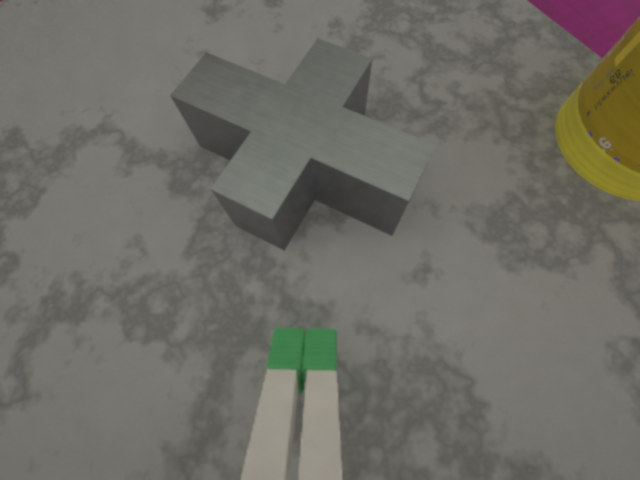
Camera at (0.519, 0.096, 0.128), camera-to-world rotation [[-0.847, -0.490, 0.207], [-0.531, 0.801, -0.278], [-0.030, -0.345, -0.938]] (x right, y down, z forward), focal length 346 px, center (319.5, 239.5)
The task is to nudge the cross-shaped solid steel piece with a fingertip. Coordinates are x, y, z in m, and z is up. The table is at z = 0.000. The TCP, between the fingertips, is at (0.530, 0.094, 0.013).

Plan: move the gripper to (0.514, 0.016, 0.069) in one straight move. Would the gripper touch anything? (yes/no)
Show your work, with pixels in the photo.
Path of the gripper's tip: (305, 342) to (538, 53)
Height above the table: 0.013 m to 0.069 m
Nothing is in the way.
Answer: no
